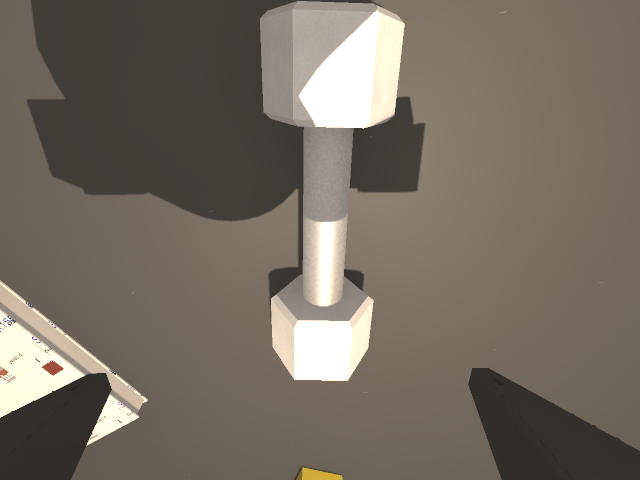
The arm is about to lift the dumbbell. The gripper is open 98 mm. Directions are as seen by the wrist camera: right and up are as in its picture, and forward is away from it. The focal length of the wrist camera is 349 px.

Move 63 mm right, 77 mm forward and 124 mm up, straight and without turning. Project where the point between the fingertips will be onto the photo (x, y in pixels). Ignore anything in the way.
(431, 63)

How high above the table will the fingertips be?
10 mm

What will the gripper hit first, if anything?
The dumbbell
